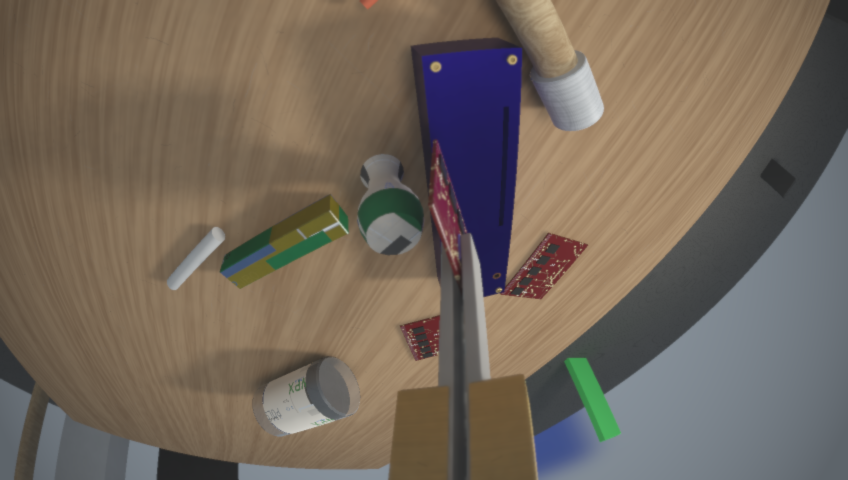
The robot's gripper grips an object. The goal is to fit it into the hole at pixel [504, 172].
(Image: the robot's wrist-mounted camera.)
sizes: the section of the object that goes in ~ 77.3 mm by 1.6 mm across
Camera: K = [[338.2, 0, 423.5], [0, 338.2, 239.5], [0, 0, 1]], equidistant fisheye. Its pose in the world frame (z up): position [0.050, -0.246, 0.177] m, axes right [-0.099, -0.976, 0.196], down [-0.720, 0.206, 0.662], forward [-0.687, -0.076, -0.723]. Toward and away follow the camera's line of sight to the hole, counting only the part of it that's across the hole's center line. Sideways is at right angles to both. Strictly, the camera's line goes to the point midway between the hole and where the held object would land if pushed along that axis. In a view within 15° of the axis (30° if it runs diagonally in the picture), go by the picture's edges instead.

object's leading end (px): (458, 210)
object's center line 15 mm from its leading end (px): (459, 228)
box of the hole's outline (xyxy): [498, 106, 509, 225]
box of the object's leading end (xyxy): [434, 142, 477, 265]
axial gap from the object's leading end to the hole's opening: 22.1 mm
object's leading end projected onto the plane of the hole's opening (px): (447, 186)
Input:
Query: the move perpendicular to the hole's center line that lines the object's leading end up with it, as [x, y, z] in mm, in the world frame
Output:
[2.3, -32.8, 0.0]
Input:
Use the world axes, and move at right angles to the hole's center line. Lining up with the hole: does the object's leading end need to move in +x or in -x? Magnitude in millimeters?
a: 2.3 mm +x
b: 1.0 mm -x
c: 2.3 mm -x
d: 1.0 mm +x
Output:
a
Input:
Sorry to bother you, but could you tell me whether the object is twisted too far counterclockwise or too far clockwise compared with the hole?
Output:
Counterclockwise
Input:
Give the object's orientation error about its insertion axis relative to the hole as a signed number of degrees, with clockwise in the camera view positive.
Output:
-12°
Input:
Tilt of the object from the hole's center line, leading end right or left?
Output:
right
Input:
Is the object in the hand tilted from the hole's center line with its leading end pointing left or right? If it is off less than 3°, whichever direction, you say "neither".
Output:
right
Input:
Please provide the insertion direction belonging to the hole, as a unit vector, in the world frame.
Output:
[0.00, 0.00, -1.00]
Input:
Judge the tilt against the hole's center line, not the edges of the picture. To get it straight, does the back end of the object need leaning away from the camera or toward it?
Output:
Away from the camera
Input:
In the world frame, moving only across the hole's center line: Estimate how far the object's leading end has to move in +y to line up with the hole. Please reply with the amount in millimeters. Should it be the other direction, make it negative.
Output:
-32.8
